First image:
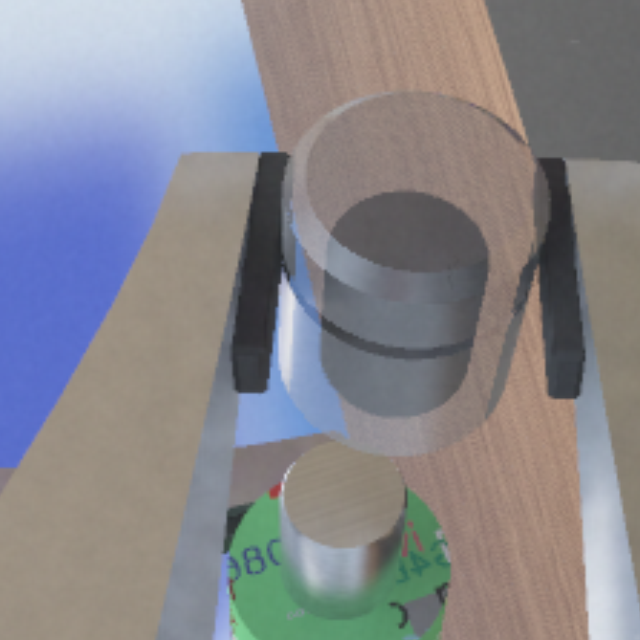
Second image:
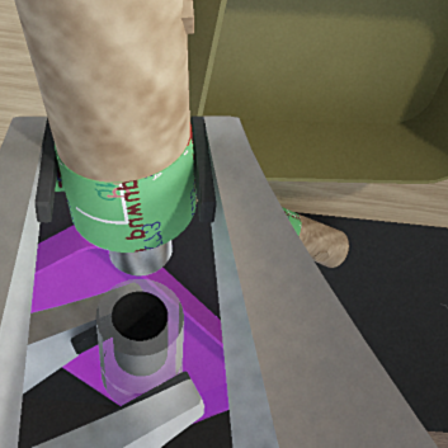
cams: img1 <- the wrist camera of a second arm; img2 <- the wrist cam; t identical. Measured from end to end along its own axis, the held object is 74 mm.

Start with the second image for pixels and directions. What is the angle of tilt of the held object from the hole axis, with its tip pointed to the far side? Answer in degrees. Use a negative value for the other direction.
0.7

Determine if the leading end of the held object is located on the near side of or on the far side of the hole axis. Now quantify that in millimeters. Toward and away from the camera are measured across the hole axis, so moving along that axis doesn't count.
Near side, 3 mm

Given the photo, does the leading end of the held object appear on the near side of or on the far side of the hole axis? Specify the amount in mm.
Near side, 3 mm

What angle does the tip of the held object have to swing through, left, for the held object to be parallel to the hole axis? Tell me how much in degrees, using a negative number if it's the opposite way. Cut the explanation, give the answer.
4.8

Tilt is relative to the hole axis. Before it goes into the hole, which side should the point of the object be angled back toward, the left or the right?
It should be angled back toward the left.
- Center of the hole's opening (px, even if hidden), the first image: (394, 350)
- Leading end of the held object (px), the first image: (344, 492)
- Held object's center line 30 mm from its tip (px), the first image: (335, 629)
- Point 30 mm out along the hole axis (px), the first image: (373, 502)
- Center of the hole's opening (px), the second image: (139, 315)
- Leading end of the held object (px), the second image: (140, 250)
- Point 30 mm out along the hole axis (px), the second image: (137, 228)
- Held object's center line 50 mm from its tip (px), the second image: (109, 47)
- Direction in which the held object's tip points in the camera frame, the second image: [0.12, 0.80, 0.59]
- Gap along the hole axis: 27 mm
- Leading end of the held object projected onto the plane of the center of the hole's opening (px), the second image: (142, 327)
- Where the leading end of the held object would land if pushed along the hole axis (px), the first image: (359, 355)
